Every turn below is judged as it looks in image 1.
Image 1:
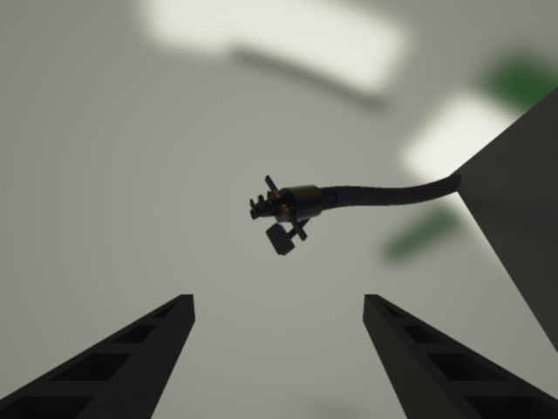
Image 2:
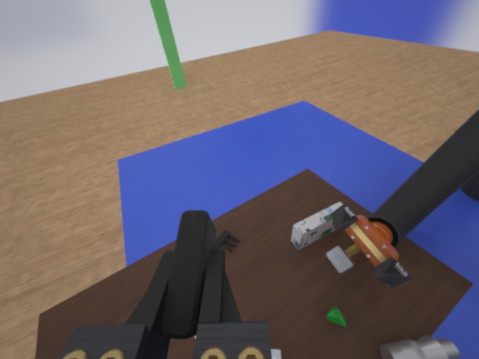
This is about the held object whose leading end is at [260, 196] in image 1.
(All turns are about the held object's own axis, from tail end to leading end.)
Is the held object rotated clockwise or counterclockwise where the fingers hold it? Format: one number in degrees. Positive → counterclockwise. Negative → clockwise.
+3
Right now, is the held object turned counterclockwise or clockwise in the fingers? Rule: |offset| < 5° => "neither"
neither
